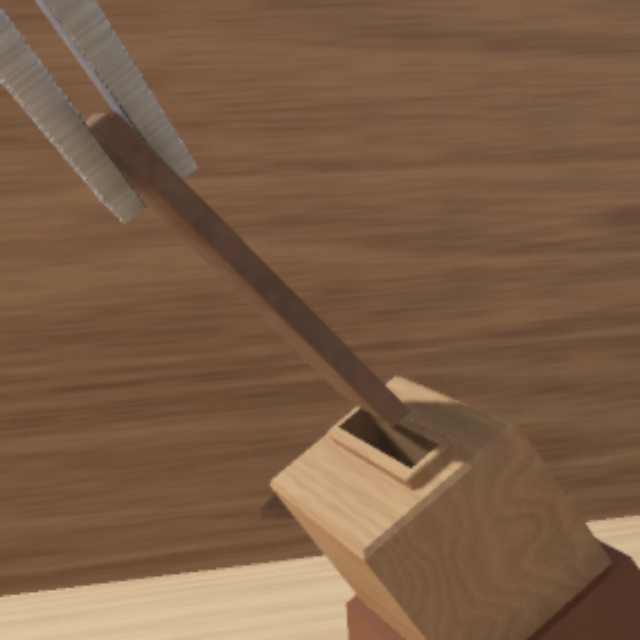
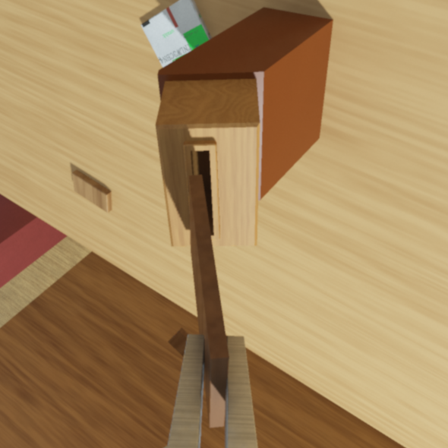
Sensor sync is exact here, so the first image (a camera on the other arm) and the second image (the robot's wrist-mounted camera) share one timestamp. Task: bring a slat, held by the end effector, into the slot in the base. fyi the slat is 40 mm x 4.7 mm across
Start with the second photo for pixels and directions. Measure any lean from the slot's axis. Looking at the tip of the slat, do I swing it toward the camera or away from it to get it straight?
Away
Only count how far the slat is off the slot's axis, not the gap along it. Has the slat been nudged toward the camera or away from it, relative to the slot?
Away from it
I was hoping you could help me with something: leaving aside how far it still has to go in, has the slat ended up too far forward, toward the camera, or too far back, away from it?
back
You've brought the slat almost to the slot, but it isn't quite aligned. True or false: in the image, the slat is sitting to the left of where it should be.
True
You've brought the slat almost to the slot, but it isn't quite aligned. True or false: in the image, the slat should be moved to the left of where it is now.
False
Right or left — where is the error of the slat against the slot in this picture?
Left
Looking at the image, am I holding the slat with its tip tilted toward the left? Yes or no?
Yes
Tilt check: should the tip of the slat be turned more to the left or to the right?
right
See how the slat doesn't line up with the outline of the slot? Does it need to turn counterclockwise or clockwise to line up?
counterclockwise
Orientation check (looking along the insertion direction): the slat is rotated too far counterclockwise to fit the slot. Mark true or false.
False
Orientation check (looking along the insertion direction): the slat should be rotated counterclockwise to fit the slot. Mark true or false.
True
